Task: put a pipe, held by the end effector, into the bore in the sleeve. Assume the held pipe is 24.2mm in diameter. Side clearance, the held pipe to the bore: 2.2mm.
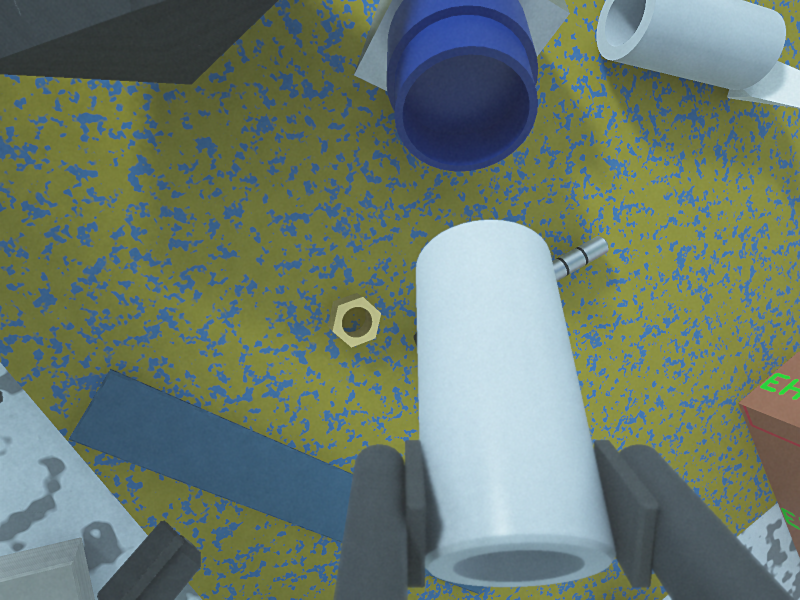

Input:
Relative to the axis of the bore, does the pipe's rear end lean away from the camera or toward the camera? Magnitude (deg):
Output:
0 degrees
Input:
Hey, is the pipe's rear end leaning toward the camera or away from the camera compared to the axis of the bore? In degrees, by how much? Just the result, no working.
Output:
0 degrees
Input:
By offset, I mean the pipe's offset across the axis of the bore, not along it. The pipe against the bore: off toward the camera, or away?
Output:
away
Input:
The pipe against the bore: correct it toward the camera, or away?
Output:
toward the camera
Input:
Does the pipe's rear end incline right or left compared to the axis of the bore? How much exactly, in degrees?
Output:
0 degrees
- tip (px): [482, 268]
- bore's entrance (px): [465, 114]
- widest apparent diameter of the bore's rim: 128 px
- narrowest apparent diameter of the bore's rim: 108 px
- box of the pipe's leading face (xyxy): [416, 220, 550, 308]
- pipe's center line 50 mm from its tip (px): [517, 565]
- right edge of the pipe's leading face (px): [550, 259]
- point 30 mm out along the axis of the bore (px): [476, 205]
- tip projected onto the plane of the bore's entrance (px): [465, 122]
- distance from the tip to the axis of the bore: 2.0 mm
